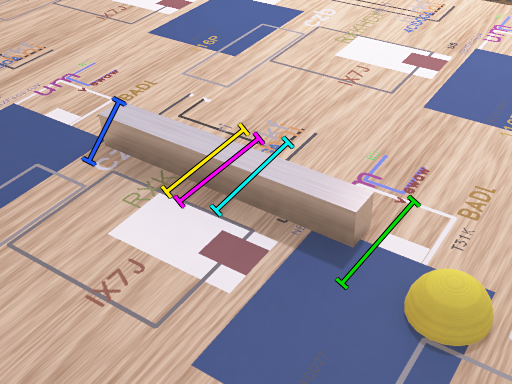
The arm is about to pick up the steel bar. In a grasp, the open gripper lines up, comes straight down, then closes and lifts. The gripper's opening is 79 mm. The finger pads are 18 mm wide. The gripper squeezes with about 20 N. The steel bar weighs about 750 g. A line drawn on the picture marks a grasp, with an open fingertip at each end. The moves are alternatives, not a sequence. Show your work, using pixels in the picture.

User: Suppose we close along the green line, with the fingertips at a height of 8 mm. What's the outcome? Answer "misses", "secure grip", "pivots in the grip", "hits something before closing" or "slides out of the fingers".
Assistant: Open fingertips: (341, 283) and (414, 201)
Way in: clear.
Between the pads: nothing. They close 4 mm to the side of it.
Answer: misses

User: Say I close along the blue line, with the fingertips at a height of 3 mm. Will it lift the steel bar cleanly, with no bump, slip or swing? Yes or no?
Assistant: Open fingertips: (88, 161) and (119, 101)
Way in: clear.
The fingers overlap it by 21 mm from their tips.
They only catch its edge, so the first finger pushes it aside.
Answer: No
